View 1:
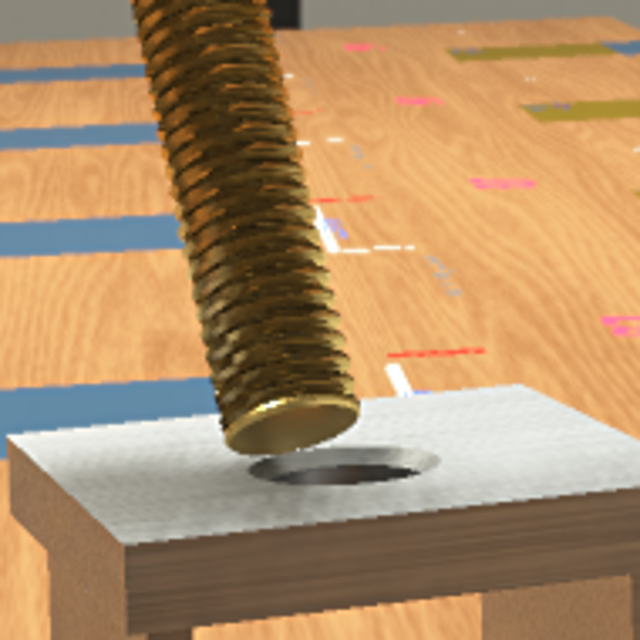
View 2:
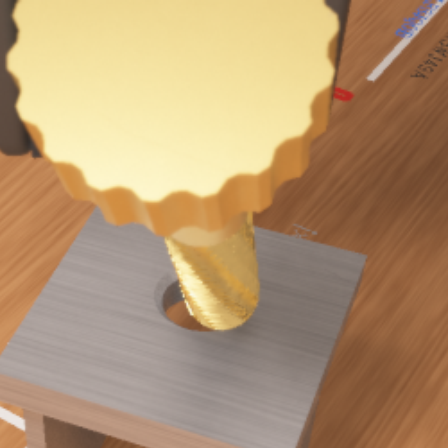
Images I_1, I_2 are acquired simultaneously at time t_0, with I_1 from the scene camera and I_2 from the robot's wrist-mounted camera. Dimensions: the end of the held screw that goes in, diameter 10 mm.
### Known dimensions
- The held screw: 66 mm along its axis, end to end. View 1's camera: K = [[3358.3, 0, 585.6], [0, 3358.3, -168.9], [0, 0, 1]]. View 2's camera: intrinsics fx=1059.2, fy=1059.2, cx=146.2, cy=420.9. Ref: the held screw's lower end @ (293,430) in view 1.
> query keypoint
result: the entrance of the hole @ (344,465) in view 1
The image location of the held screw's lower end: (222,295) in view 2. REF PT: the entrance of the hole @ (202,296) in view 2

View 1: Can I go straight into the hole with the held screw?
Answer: Not yet. Tilt the held screw's back end 10 deg right and 29 deg to the near side, pivoting on its tip. Move the held screw 3.4 mm right. Then push it straight in.
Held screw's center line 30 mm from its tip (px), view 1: (207,43)
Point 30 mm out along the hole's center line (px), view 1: (329,28)
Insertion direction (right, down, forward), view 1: [0.03, 1.00, 0.02]
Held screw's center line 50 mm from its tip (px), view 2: (189,136)
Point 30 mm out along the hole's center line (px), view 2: (217,107)
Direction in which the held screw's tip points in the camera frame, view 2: [0.13, 0.16, 0.98]
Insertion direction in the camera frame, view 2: [-0.01, 0.63, 0.78]
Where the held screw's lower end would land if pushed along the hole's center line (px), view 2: (221,308)
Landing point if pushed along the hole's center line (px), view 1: (295,466)
